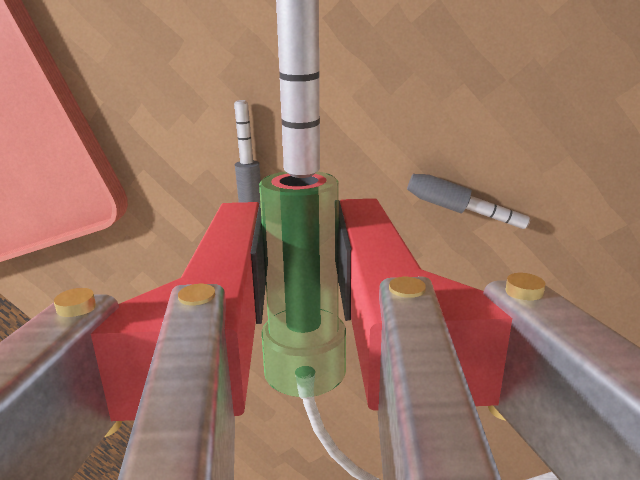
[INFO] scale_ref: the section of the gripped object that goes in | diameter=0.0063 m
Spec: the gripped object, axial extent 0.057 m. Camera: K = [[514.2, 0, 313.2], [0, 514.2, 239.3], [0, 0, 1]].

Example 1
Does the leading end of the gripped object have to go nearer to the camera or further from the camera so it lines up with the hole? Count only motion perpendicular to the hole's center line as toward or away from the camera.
Further

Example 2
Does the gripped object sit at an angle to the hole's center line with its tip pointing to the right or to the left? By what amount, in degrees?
0°

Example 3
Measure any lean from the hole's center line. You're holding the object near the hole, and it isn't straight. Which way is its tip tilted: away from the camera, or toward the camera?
away

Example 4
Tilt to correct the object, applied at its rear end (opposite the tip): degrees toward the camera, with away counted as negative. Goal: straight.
-7°
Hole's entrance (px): [298, 180]
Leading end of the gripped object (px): [302, 172]
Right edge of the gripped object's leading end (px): [314, 172]
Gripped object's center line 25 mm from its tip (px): [298, 19]
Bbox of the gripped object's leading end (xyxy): [289, 168, 314, 178]
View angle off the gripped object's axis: 67°
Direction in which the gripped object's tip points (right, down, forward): [0.01, 0.86, 0.50]
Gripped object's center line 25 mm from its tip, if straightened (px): [297, 18]
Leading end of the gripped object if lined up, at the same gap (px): [298, 171]
